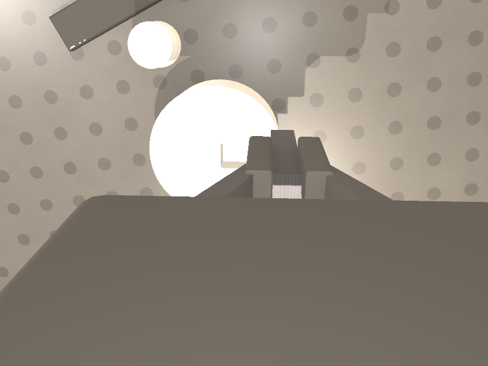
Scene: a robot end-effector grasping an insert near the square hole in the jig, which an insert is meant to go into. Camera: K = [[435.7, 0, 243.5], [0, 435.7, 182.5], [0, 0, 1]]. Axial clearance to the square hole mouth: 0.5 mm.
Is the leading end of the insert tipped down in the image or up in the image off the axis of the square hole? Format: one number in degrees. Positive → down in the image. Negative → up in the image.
-4
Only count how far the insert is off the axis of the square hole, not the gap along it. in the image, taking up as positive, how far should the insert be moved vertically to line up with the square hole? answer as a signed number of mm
-7.1 mm
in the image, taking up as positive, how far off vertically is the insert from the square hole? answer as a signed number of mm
+7.1 mm
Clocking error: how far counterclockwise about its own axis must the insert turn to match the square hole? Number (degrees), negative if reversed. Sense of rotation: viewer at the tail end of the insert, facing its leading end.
-1
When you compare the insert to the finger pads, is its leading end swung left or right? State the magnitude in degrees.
0°
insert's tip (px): (281, 140)
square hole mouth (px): (233, 156)
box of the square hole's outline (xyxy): [220, 143, 246, 169]
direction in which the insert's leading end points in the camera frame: [0.05, -0.39, 0.92]
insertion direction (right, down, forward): [0.04, -0.32, 0.95]
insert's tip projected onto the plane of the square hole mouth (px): (281, 140)
